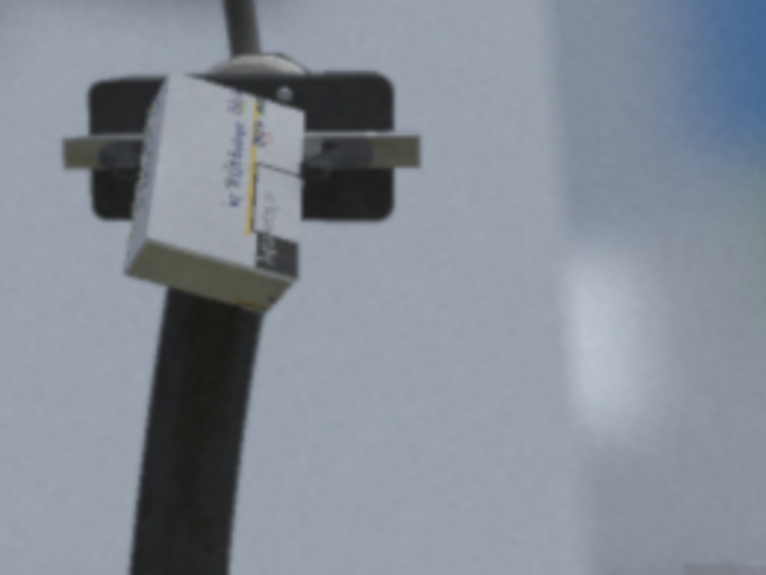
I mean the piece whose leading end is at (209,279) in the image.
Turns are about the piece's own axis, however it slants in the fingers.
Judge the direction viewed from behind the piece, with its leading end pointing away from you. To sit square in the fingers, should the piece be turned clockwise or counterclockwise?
clockwise

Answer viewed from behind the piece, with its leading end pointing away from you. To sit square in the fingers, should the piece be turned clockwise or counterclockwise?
clockwise

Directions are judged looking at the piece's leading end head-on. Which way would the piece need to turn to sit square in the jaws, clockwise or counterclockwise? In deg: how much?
counterclockwise, 27 deg
